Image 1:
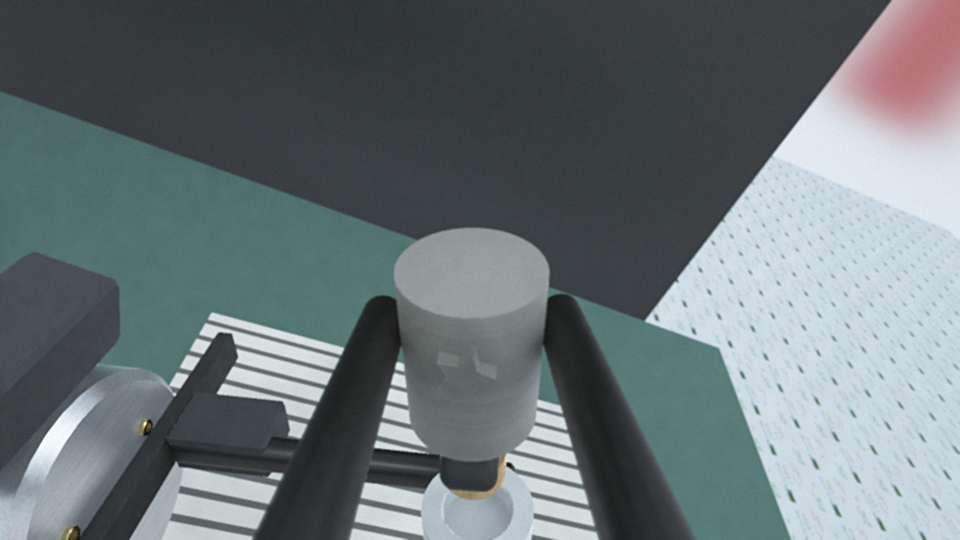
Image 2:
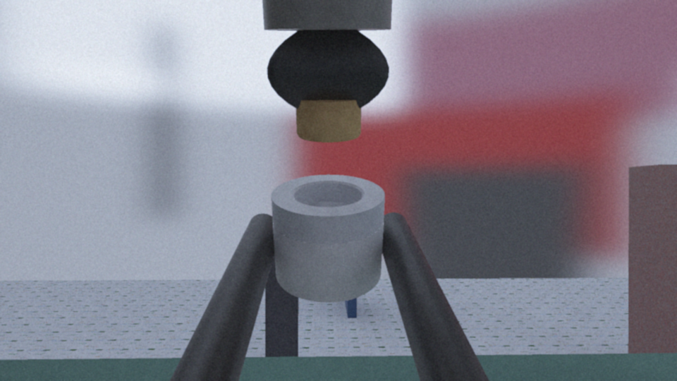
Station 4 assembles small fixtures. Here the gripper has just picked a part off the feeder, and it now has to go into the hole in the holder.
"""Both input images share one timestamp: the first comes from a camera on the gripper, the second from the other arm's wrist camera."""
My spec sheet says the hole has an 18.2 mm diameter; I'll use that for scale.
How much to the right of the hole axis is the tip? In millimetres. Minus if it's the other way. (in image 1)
-1

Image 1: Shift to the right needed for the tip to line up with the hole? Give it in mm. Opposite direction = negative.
+1

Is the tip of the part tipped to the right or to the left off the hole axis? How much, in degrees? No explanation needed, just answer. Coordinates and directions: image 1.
left, 0.1 deg

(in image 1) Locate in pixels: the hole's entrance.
(477, 507)

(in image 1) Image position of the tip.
(473, 472)

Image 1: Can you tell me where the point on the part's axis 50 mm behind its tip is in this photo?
(472, 319)

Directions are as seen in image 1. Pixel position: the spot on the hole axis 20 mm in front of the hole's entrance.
(477, 461)

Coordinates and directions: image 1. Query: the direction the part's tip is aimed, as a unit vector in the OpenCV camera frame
[0.00, 0.81, 0.58]

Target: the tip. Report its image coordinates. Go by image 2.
(328, 135)

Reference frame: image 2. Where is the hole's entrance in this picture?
(328, 192)

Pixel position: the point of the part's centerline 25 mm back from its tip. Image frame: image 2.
(327, 26)

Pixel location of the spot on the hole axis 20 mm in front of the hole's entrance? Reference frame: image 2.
(327, 117)

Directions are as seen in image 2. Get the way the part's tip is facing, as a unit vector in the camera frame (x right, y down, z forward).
[0.00, 0.93, 0.36]

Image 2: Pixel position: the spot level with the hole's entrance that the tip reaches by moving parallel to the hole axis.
(329, 194)

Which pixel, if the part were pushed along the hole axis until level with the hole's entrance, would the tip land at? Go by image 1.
(473, 508)

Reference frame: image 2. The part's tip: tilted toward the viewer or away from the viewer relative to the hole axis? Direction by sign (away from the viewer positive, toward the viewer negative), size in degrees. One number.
-0.1

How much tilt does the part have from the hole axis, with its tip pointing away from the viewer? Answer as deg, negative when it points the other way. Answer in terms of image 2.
-0.1
